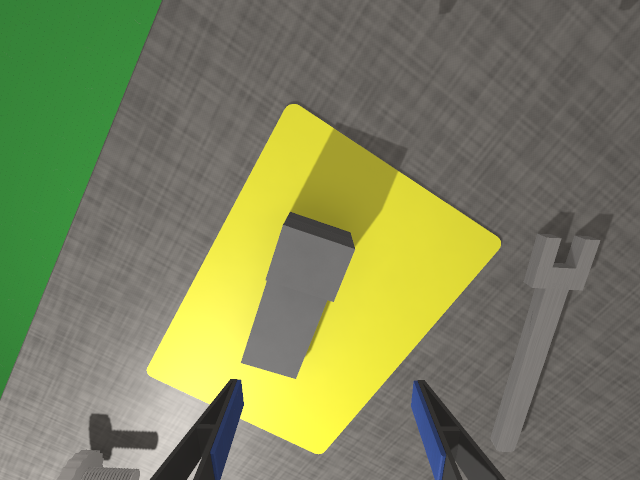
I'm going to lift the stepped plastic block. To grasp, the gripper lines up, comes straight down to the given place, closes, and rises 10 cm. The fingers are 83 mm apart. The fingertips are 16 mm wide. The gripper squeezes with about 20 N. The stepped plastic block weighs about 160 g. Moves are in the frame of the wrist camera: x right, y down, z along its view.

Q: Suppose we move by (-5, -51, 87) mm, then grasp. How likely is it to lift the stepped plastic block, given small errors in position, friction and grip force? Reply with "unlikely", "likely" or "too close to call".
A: likely

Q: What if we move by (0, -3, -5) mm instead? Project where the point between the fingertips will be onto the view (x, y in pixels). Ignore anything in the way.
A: (327, 392)

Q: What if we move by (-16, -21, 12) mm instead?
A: (296, 340)

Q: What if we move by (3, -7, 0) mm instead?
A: (332, 378)

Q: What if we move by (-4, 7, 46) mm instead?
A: (319, 367)
